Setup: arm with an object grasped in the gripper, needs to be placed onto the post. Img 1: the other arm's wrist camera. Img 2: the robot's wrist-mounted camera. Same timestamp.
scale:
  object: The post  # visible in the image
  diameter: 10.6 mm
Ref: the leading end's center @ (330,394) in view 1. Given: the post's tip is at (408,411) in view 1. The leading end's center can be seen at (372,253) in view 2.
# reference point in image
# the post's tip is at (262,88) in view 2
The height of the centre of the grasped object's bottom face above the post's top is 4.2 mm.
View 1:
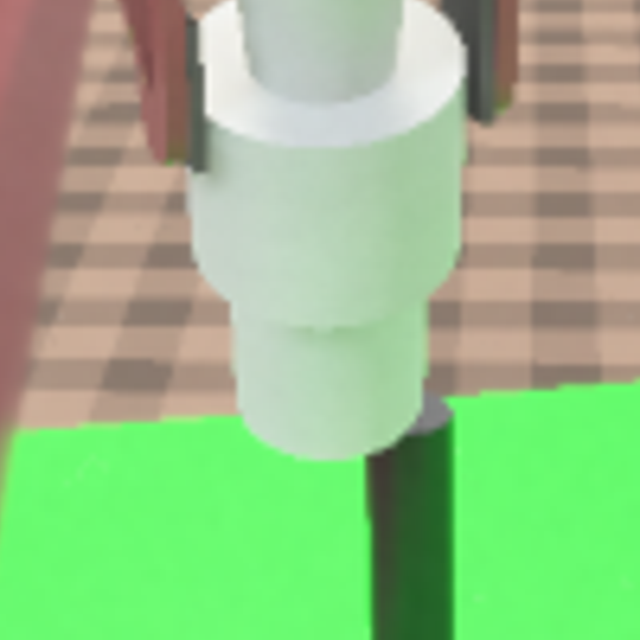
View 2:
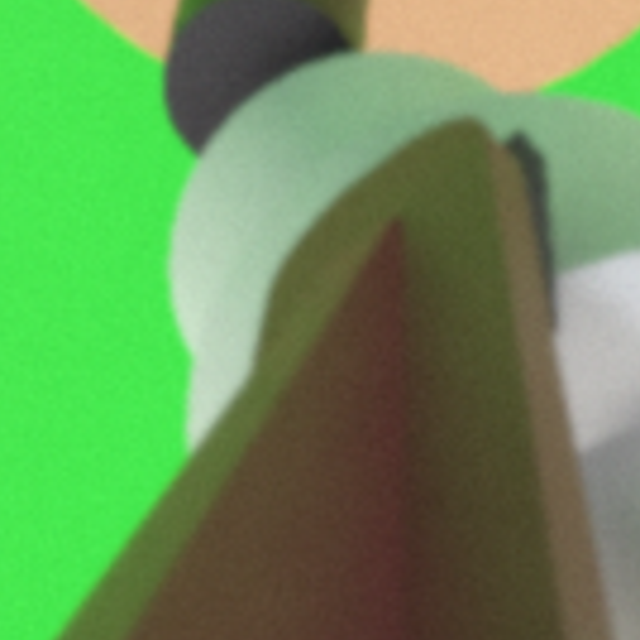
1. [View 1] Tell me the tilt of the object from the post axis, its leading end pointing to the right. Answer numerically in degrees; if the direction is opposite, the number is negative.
-1
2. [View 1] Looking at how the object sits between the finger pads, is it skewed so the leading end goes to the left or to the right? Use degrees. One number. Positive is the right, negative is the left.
5
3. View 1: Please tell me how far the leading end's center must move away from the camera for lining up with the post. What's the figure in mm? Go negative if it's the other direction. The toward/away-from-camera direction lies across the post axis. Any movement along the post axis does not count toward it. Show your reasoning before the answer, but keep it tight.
View 1: leading end at (330,394), post at (408,411)
View 2: leading end at (372,253), post at (262,88)
Let g be the gap along the axis, d the offset away from view 1's camera, and s the offset to the right in view 1
s ≈ -9.0 mm
In view 1 it looks 2.2 mm out along the axis: 0.88 g + 0.48 d + 0.01 s = 2.2
In view 2 it looks 6.8 mm across the axis (right is positive): -0.88 d - 0.48 s = 6.8
Solving: g = 4.1 mm, d = -2.8 mm
Answer: 2.8
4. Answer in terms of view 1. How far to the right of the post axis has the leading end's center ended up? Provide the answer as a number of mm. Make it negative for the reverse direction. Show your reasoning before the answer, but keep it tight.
Leading end at (330,394), post at (408,411)
Gap along the axis ≈ 4.2 mm
Pushed straight on, it lands at (331,426)
Its miss has a component of 77.3 px to the left
Scale that way ≈ 8.58 px/mm
Offset = 77.3 / 8.58 = 9.0 mm
Answer: -9.0
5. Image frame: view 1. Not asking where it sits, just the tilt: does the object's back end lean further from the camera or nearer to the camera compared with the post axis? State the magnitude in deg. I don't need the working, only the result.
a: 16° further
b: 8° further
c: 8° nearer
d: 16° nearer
d
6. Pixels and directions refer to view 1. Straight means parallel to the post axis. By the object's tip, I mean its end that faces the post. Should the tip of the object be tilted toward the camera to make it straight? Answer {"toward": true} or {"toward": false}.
{"toward": true}
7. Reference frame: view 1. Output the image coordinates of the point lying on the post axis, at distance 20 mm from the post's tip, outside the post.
(404,257)
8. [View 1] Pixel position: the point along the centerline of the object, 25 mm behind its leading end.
(326,230)
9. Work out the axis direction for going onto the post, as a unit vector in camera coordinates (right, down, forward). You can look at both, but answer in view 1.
[0.03, 0.89, 0.46]
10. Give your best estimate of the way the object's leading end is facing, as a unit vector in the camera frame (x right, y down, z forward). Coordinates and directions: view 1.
[0.01, 0.72, 0.69]
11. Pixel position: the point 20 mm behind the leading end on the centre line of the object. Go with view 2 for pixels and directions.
(476,376)
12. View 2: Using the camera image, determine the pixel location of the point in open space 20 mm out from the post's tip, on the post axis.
(241,241)
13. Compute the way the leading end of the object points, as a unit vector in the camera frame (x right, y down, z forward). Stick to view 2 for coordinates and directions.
[-0.26, -0.35, 0.90]
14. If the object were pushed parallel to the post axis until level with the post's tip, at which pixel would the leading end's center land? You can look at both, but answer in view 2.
(374,222)
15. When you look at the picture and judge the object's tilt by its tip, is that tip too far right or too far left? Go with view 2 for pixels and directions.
The tip is too far left.
